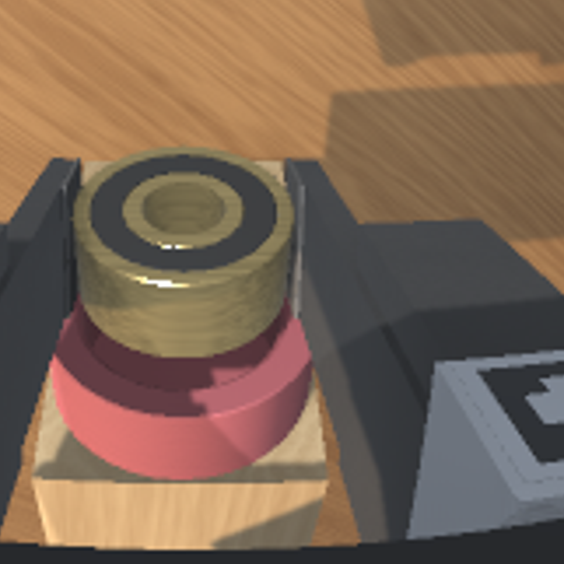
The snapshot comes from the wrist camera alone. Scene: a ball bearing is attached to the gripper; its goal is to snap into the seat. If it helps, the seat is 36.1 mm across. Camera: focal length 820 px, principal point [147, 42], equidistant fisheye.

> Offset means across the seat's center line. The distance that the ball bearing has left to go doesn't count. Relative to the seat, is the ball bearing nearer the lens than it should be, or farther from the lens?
Nearer

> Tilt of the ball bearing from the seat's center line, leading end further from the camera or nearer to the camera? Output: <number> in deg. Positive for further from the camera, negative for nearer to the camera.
0
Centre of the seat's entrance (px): [182, 308]
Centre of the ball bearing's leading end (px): [182, 280]
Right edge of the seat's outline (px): [281, 307]
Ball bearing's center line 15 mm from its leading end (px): [183, 213]
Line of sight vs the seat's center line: 44°
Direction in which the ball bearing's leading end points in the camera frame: [0.02, 0.89, 0.46]
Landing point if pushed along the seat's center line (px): [182, 318]
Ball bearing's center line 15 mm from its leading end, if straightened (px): [183, 213]
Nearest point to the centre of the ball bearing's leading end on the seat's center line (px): [182, 270]
